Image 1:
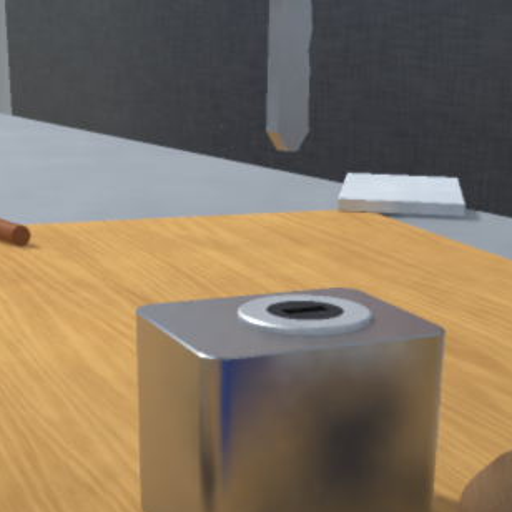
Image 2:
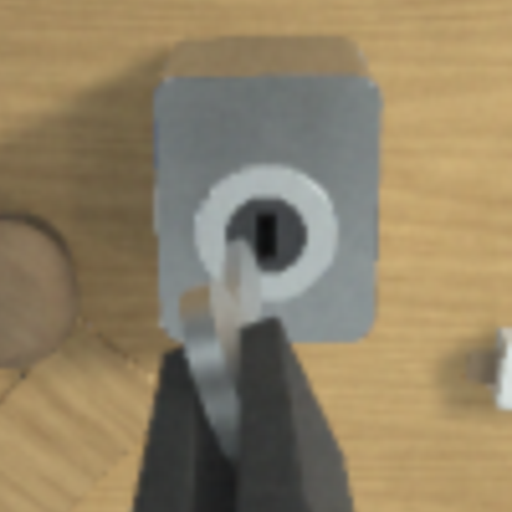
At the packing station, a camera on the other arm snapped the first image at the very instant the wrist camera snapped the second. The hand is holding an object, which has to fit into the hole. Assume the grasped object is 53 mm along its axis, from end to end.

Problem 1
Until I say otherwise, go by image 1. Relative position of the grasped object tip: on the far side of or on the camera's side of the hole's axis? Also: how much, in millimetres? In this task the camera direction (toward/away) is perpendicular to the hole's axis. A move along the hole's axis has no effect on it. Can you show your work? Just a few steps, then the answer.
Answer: Image 1: tip at (287, 150), hole at (305, 310)
Image 2: tip at (244, 257), hole at (266, 236)
Let g be the gap along the axis, d the offset away from image 1's camera, and s the offset to the right in image 1
s ≈ -3.6 mm
In image 1 it looks 25.1 mm out along the axis: 0.97 g + 0.24 d = 25.1
In image 2 it looks -3.0 mm across the axis (right is positive): 0.88 d - 0.47 s = -3.0
Solving: g = 27.2 mm, d = -5.3 mm
=> Camera's side, 5.3 mm
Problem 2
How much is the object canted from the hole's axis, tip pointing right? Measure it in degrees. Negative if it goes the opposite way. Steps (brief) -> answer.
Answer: Tip at (287, 150)
20 mm back along its center line: (291, 15)
If it were straight, that would be at (290, 15)
The difference has a component of 1.3 px right
At about 6.58 px/mm, that's 1.3 / 6.58 = 0.2 mm
Its tail end leans asin(0.2 / 20) = 1° that way, so its tip points left
=> -1
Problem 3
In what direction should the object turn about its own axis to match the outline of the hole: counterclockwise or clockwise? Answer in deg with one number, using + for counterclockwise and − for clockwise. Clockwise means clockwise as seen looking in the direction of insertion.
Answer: -21
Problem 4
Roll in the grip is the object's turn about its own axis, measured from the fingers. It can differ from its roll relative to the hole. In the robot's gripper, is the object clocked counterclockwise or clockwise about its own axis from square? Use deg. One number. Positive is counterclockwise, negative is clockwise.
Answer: +1
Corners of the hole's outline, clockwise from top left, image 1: (279, 310), (321, 306), (330, 310), (288, 314)
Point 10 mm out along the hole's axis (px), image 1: (306, 252)
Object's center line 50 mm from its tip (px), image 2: (234, 418)
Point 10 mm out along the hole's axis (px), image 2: (266, 256)
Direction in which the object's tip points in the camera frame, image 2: [0.01, -0.40, 0.92]
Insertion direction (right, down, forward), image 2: [0.00, -0.40, 0.92]
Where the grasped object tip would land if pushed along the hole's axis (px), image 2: (246, 202)
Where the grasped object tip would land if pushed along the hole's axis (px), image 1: (283, 317)
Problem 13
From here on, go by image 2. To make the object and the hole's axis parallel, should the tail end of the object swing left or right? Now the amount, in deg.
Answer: Right, 1°
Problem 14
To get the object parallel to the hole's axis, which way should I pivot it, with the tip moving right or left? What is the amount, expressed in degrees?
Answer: Left, 1°
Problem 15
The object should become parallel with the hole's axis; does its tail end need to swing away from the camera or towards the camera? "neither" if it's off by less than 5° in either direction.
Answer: neither
